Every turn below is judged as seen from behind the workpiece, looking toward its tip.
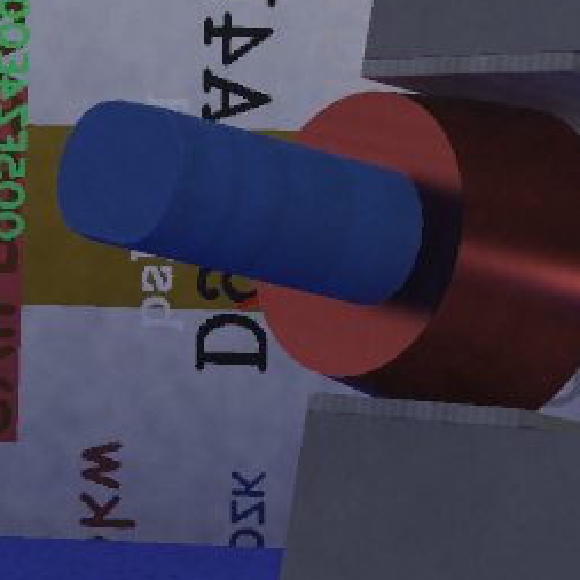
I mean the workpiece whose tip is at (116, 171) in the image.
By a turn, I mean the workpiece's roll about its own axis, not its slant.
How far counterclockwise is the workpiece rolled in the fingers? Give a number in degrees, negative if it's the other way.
7
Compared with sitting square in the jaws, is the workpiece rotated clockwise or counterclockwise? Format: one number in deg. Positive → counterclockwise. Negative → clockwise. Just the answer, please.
7
